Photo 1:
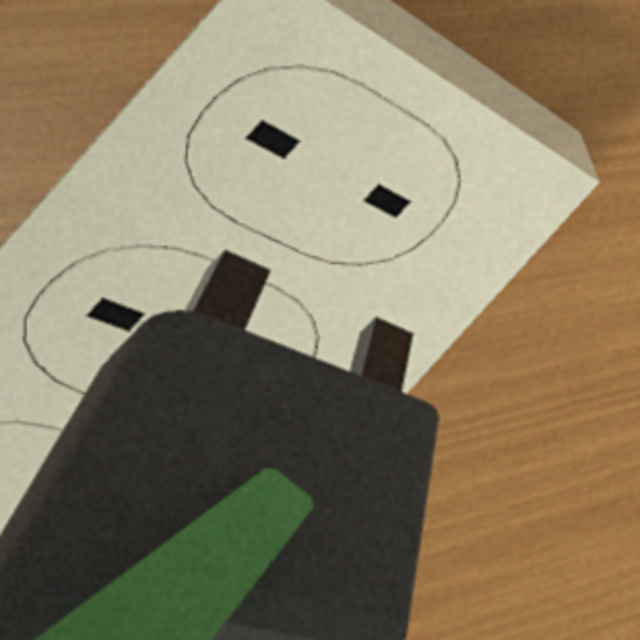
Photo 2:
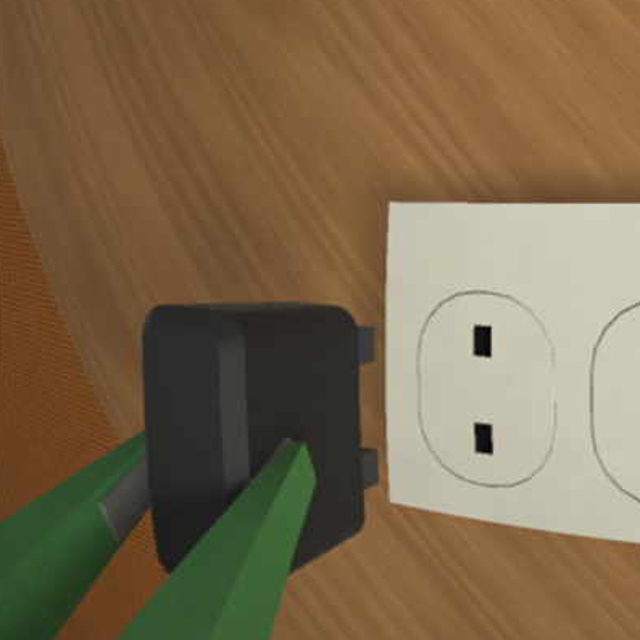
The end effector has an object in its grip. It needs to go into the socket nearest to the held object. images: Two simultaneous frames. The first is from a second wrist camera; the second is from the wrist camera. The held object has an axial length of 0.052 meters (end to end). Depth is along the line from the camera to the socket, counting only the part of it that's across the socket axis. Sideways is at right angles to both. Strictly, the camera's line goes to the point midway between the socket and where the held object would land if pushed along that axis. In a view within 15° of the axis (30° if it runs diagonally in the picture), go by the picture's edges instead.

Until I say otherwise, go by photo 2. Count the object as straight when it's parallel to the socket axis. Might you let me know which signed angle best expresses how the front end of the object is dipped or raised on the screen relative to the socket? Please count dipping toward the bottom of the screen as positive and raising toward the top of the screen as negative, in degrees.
-3°

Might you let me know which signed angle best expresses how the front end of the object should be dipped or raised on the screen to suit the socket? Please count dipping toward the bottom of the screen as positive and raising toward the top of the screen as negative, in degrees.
+3°

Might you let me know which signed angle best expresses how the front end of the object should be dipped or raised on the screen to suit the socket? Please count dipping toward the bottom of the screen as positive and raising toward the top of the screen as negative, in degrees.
+3°

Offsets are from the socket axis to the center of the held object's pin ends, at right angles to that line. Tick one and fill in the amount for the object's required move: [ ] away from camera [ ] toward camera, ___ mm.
Away from camera, 0.9 mm

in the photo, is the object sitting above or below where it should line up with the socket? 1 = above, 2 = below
1

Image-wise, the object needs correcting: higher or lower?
Lower

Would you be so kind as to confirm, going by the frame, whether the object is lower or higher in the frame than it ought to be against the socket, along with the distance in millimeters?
Higher, 1.9 mm

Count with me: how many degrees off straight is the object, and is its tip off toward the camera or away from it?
11 degrees, away from the camera.

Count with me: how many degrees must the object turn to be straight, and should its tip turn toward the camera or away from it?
11 degrees, toward the camera.
